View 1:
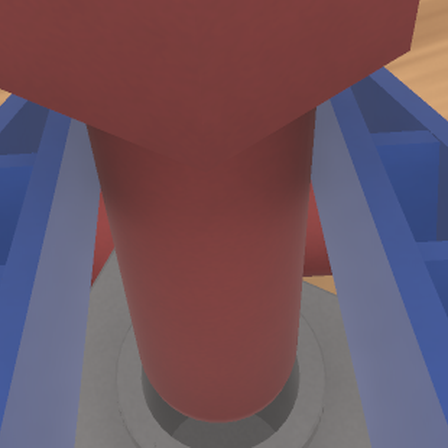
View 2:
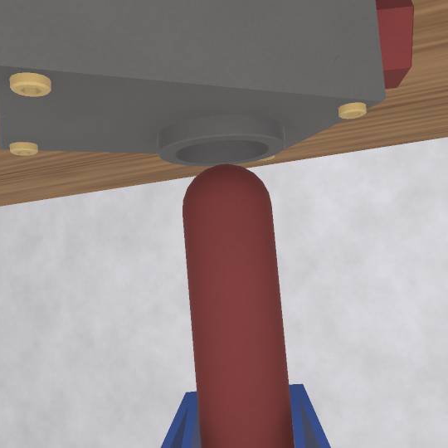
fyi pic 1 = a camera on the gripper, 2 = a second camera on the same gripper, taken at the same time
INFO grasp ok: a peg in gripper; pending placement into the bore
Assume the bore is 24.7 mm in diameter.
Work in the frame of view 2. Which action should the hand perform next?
It's lined up and straight, so guide it straight in.
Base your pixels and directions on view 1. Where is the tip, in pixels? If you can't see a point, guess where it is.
[219, 368]
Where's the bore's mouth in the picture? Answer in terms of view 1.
[220, 373]
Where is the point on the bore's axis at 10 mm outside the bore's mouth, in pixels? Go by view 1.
[218, 348]
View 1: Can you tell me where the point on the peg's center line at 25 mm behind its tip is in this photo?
[214, 299]
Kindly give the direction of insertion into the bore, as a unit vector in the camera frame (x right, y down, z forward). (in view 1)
[0.07, 0.58, 0.81]
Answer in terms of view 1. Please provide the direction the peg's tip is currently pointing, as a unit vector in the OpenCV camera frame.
[0.07, 0.58, 0.81]
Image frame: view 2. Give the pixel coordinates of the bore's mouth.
[222, 152]
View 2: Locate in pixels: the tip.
[223, 165]
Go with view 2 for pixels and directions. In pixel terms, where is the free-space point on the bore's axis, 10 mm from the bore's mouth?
[225, 190]
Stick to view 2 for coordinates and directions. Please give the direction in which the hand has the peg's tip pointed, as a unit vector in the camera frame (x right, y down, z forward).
[-0.09, -0.99, 0.08]
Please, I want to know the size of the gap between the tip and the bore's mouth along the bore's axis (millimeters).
3.6
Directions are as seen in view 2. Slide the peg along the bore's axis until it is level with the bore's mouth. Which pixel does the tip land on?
[222, 152]
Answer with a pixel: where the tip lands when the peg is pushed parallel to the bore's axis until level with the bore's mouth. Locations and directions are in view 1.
[220, 376]
